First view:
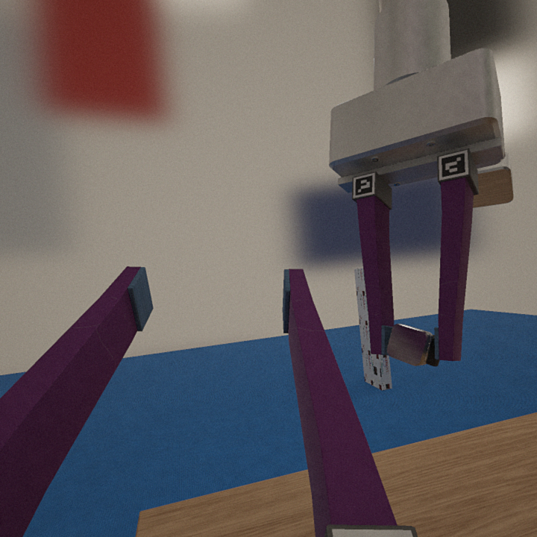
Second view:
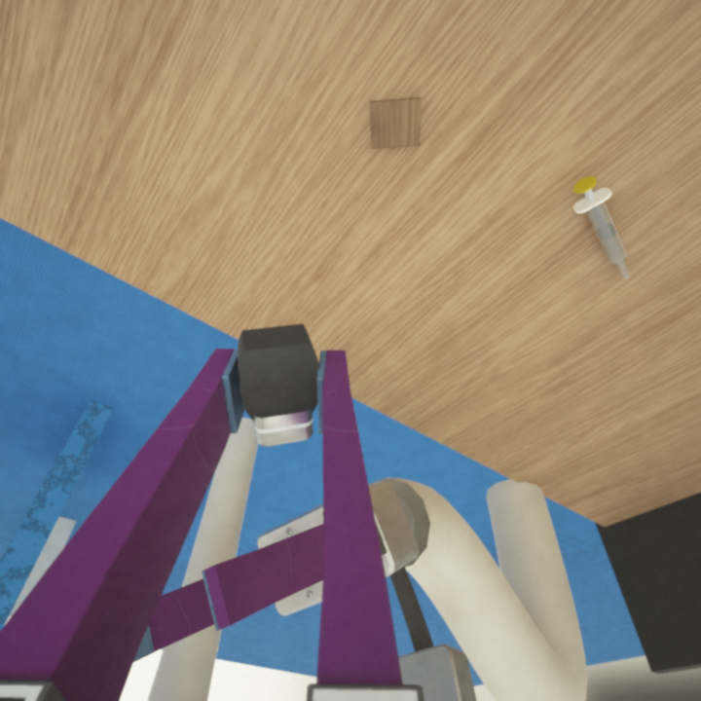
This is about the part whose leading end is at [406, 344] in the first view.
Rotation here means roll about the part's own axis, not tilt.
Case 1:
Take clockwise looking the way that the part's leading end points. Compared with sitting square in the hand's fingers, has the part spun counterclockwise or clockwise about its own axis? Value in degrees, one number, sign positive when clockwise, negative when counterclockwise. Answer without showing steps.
-15
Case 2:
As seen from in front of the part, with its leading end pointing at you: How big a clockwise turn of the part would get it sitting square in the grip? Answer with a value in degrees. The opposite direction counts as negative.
-15
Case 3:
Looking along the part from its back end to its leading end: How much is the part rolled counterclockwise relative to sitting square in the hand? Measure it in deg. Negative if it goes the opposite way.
15
